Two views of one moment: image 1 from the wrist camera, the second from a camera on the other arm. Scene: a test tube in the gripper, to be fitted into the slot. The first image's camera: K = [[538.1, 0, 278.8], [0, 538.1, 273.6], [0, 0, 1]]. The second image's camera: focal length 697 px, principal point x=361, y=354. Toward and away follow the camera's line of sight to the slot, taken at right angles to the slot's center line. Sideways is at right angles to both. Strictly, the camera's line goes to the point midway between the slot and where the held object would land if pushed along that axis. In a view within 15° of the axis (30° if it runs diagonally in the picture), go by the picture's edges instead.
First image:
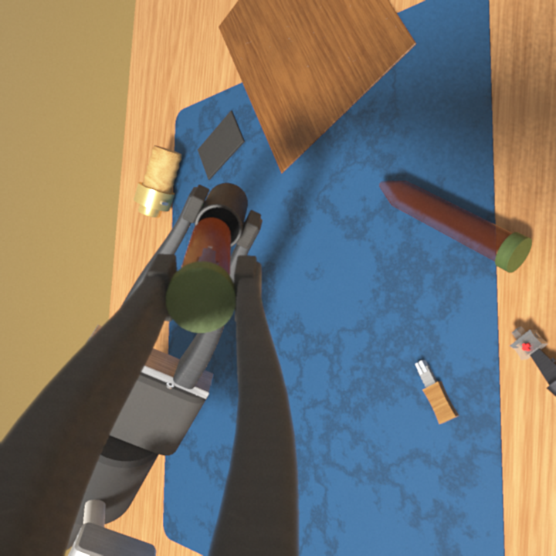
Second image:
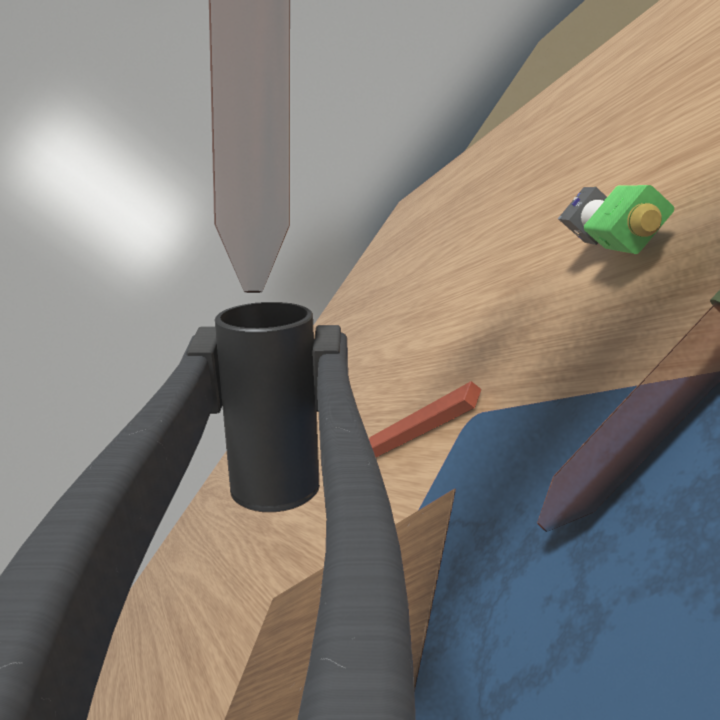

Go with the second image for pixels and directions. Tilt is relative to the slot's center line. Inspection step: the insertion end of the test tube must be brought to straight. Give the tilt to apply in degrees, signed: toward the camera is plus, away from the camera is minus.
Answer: -6.3°
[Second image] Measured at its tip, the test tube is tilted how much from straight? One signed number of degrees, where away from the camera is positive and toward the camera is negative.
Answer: -6.3°
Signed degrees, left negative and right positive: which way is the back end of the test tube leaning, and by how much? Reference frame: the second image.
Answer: +3.2°
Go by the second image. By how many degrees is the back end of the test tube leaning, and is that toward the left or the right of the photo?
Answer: 3.2°, toward the right.
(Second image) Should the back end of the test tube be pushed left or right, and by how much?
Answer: Left, 3.2°
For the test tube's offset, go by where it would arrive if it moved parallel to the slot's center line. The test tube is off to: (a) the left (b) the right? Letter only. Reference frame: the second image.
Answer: a
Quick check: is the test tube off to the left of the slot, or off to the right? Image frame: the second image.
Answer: It's off to the left.
